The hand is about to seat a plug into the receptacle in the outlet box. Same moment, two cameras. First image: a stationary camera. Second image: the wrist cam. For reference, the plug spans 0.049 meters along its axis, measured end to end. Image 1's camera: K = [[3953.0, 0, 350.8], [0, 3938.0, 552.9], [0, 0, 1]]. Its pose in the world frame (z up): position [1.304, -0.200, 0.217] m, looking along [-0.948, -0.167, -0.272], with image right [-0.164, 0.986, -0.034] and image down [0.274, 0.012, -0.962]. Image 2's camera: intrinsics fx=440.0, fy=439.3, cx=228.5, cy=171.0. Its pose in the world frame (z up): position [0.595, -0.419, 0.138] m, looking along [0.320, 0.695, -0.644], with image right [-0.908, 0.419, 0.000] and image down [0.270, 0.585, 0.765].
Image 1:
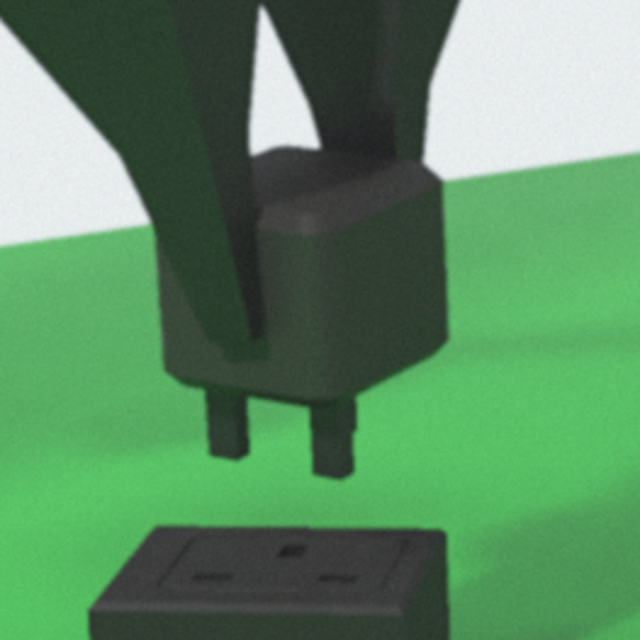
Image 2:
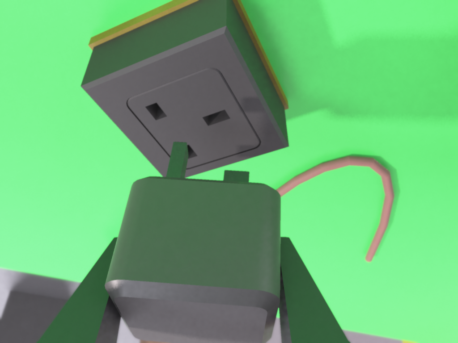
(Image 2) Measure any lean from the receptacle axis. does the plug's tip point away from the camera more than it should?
no
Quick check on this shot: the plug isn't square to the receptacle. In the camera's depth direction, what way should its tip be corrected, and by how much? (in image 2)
Away from the camera, 2.6°
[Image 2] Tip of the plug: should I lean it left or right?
Left.
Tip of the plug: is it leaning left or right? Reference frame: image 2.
Right.
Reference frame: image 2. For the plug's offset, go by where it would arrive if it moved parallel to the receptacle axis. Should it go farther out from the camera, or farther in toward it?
Farther in toward the camera, 2.0 mm.
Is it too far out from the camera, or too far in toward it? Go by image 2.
Too far out from the camera, 2.0 mm.
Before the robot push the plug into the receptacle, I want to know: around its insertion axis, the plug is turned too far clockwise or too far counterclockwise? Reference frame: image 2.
Too far clockwise
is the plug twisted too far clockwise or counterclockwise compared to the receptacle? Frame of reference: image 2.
clockwise
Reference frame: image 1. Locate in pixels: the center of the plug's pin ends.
[312, 450]
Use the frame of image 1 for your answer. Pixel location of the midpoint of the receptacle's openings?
[285, 562]
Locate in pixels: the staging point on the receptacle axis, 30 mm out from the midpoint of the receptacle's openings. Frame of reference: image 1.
[278, 397]
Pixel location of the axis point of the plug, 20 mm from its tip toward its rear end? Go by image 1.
[306, 341]
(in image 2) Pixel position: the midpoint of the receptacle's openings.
[196, 124]
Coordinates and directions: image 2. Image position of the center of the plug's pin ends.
[213, 172]
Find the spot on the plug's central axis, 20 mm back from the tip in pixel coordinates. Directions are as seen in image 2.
[206, 225]
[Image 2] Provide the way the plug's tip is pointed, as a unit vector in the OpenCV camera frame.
[0.08, -0.79, 0.61]
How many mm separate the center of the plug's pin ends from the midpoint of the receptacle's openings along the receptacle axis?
19.3 mm
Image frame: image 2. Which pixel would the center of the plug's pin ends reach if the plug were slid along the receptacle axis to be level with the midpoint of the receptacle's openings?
[214, 129]
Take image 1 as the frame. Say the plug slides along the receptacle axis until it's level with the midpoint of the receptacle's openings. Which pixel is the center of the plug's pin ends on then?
[316, 555]
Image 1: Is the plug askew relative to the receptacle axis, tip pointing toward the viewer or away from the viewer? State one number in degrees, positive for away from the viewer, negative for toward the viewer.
5.1
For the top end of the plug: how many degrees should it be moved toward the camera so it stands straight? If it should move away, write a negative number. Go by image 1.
-5.1°
